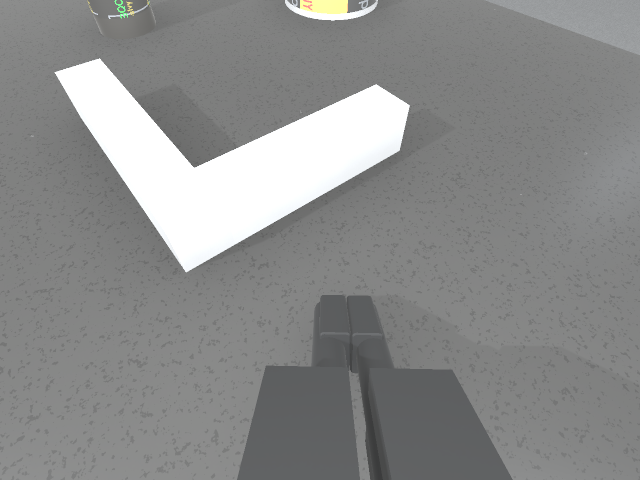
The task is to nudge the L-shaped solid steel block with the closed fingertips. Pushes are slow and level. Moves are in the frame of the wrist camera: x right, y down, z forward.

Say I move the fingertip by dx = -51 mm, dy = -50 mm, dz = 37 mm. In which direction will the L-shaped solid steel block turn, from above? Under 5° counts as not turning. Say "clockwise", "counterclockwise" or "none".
none

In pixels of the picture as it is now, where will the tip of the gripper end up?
(238, 197)
